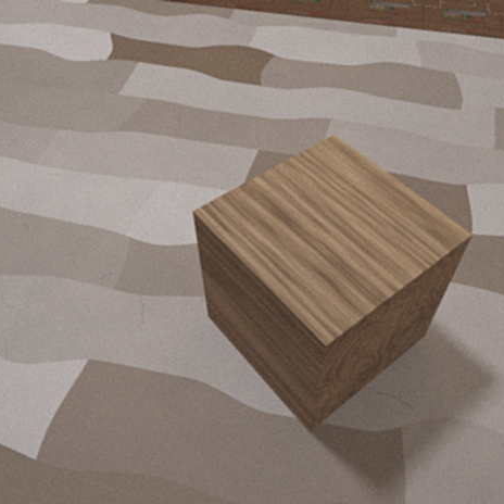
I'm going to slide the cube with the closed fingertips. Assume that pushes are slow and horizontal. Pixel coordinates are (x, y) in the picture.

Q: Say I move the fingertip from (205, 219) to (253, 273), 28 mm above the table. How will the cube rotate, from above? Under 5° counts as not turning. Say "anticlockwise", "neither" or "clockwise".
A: anticlockwise
